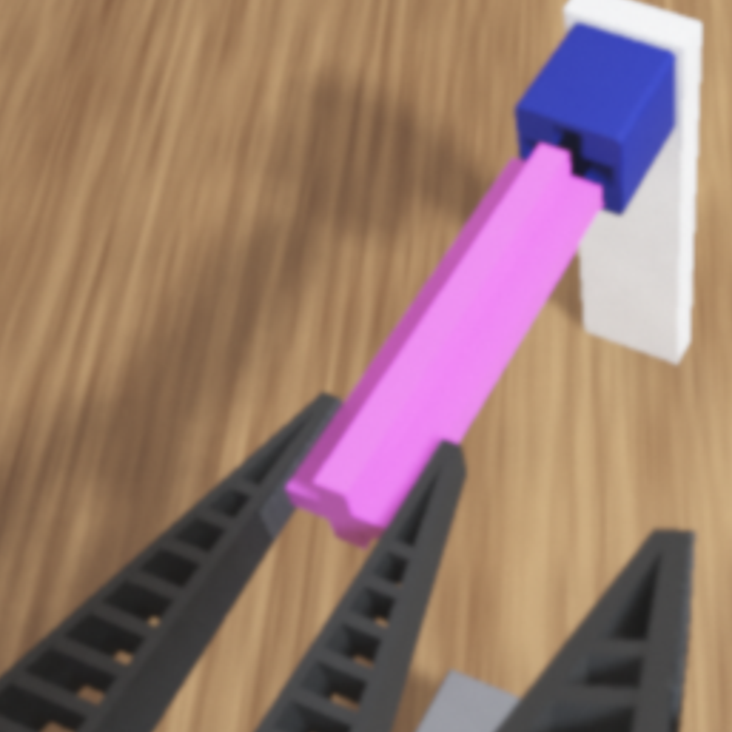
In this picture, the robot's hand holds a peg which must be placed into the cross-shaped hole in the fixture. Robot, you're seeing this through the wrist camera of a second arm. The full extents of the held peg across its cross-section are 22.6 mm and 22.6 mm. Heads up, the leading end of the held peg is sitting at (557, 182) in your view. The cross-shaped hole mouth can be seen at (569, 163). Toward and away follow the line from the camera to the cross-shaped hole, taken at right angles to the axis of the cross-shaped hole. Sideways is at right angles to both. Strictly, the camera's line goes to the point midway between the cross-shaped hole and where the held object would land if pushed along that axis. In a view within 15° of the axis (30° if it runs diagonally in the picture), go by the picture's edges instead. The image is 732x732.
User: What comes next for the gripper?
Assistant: It's lined up and straight, so slide it straight in.
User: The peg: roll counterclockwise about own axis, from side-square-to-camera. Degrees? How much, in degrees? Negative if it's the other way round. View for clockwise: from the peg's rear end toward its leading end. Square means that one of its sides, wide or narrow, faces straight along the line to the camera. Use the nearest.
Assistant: +24
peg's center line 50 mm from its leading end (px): (452, 343)
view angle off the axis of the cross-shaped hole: 53 deg
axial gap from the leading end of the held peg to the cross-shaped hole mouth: 6.5 mm
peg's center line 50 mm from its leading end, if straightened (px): (452, 343)
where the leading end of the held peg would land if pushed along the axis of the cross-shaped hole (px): (569, 163)
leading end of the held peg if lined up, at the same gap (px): (557, 181)
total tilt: 0 deg
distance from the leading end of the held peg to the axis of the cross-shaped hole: 0.1 mm
